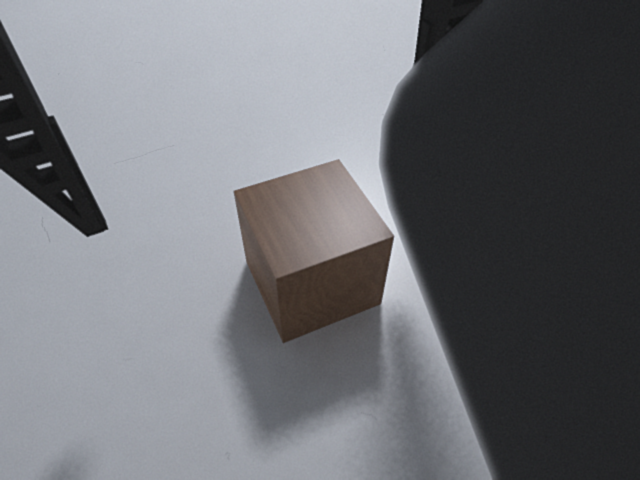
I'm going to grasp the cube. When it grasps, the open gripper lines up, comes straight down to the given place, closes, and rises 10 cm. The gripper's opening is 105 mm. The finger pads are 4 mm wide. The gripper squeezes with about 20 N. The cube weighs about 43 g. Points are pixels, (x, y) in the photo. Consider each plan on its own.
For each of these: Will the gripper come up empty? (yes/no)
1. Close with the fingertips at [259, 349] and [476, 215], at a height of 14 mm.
yes
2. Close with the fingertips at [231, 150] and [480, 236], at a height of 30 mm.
yes
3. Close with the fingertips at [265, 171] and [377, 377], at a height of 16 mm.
no
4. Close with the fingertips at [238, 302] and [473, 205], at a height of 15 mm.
no
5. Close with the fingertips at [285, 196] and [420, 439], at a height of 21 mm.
no
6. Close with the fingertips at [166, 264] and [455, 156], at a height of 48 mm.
yes
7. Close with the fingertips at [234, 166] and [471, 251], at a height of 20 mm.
yes
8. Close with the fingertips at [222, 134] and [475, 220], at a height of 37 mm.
yes
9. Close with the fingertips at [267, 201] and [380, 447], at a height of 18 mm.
no
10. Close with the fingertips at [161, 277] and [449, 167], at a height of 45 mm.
yes
